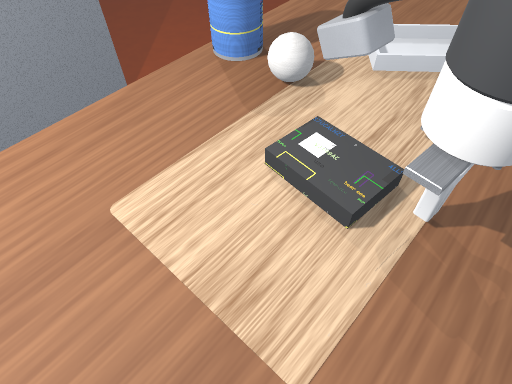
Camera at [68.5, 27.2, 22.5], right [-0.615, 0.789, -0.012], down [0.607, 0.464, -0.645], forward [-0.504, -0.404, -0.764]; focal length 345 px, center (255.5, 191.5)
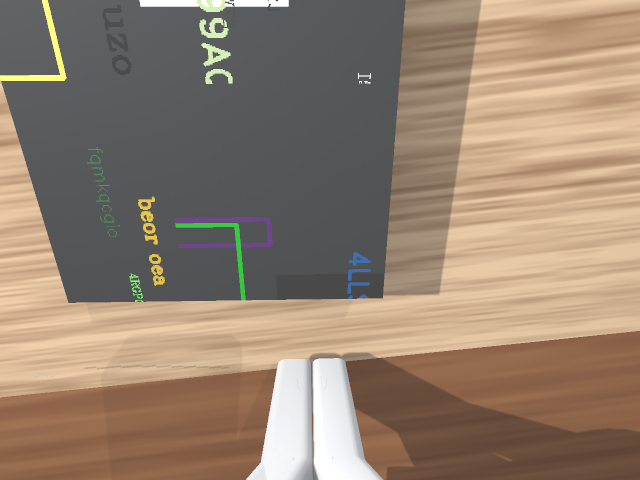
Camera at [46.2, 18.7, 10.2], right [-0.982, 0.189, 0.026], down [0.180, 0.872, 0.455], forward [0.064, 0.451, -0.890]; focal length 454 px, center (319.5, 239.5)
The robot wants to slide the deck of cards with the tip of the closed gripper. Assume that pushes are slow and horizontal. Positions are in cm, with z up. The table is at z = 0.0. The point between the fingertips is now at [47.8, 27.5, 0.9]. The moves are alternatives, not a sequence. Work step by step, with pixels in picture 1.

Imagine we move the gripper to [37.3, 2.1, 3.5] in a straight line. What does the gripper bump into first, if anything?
Path of the gripper's tip: [426, 211] to [253, 35]
Height above the table: 0.9 cm to 3.5 cm
After 2.7 cm, a finger hits the deck of cards at [403, 171].
Answer: The deck of cards

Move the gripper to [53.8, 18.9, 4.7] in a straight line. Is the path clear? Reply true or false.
Path of the gripper's tip: [426, 211] to [295, 173]
Height above the table: 0.9 cm to 4.7 cm
Nothing is in the way.
Answer: true

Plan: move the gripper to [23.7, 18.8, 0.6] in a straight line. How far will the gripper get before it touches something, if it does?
Path of the gripper's tip: [426, 211] to [427, 55]
Height above the table: 0.9 cm to 0.6 cm
After 21.7 cm, a finger hits the tray at [431, 55].
Answer: About 21.7 cm

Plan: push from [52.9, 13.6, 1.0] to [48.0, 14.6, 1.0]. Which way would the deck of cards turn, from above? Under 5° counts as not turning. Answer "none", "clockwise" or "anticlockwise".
Center of mass: [331, 166]
Path: [247, 169] to [288, 143]
Looking along the push, its line passes 4.6 cm left of the center of mass.
Pushing on the left turns it clockwise.
Answer: clockwise

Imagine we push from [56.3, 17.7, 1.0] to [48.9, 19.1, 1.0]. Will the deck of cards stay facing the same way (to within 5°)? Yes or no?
Center of mass: [331, 166]
Path: [260, 218] to [325, 171]
Looking along the push, its line passes 0.1 cm right of the center of mass.
That leaves almost no lever to turn it.
Answer: Yes

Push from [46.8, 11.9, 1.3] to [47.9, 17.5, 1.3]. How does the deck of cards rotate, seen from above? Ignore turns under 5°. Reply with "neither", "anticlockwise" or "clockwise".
Center of mass: [331, 166]
Path: [272, 124] to [316, 154]
Looking along the push, its line passes 0.1 cm right of the center of mass.
That leaves almost no lever to turn it.
Answer: neither
